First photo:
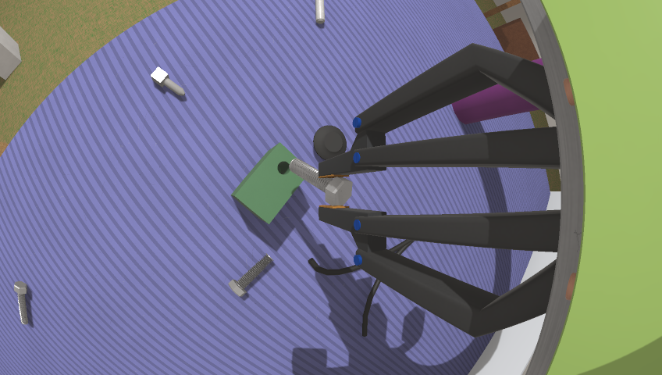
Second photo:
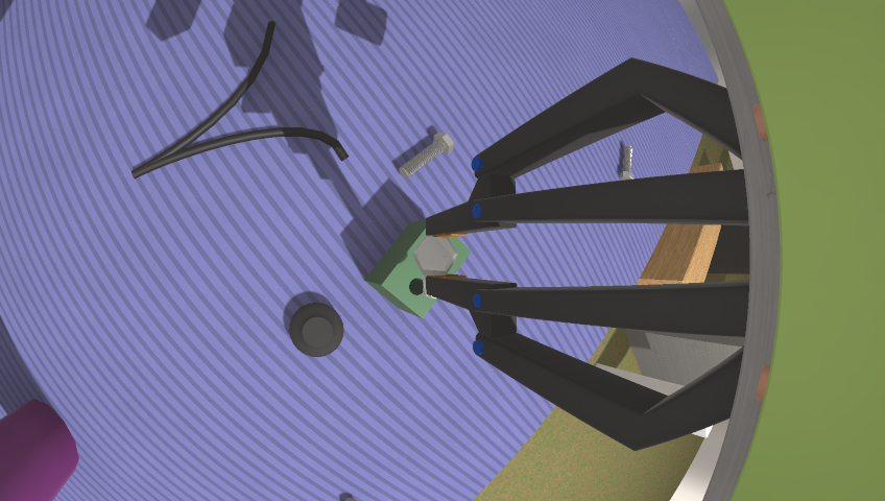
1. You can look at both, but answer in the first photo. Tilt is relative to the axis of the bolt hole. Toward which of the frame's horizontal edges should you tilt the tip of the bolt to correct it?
Toward the bottom edge

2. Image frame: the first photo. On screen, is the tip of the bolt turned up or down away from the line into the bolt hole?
up

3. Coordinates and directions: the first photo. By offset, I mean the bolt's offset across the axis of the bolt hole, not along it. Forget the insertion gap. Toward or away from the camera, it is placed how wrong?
Too far away from the camera

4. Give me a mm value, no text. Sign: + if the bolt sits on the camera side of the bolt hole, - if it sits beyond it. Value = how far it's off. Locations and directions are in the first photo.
-1.0

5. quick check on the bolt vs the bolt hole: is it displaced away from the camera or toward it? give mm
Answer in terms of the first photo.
away from the camera, 1.0 mm

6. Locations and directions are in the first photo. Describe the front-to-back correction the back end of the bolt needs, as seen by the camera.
Leaning toward the camera
